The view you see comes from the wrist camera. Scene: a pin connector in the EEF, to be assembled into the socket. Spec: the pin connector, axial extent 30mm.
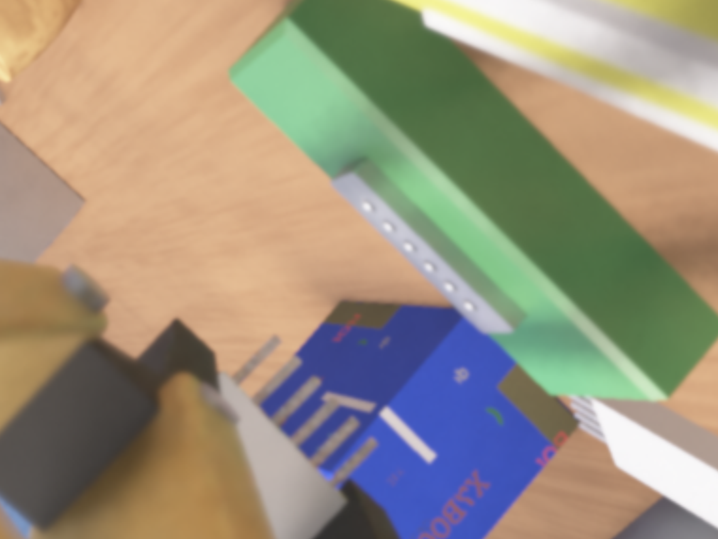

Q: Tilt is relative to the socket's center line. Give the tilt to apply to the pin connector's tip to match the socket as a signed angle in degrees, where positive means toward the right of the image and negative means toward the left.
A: -3.7°
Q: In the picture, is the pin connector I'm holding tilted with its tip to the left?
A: No
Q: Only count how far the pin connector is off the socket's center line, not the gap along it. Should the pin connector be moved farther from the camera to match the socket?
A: No
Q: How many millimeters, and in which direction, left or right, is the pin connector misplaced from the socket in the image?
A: 2.1 mm, right
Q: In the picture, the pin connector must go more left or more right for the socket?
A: More left
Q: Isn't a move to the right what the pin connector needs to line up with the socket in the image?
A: No
